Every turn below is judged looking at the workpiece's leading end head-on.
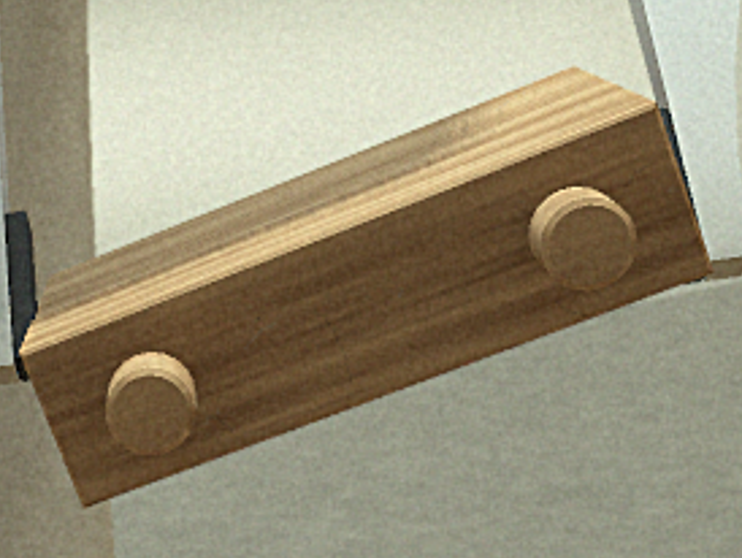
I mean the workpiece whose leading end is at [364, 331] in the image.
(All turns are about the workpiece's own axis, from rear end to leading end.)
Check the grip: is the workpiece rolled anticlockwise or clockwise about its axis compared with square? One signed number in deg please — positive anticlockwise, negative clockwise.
13.1
